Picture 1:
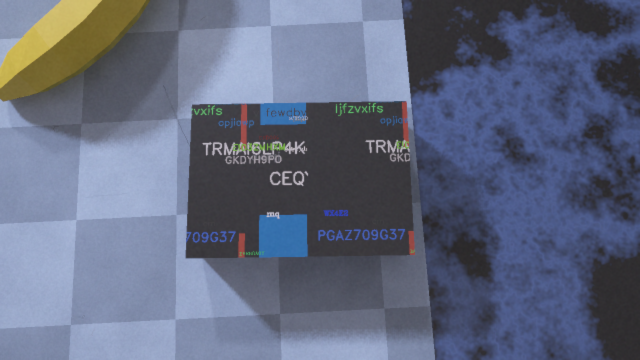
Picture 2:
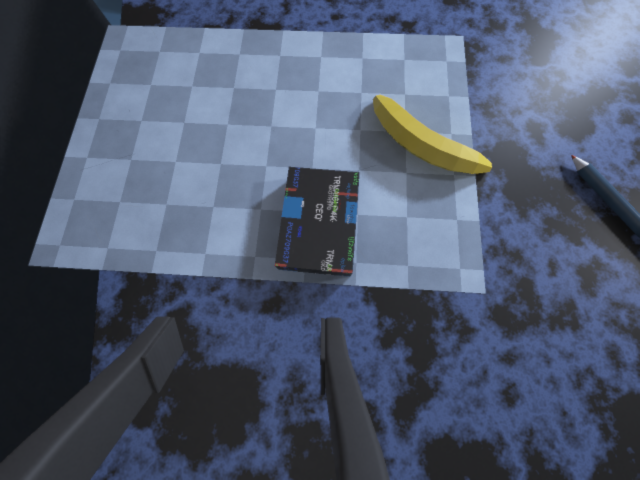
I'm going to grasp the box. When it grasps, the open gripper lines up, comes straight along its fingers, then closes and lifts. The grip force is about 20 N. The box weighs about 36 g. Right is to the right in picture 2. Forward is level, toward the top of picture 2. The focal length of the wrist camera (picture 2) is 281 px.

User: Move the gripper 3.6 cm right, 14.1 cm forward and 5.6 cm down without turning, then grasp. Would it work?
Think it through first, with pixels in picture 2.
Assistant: Open fingertips: (275, 154) and (364, 154)
Their height above the table: 4.8 cm
Way in: clear.
Between the pads: nothing. They close 2.7 cm to the side of it.
Answer: No
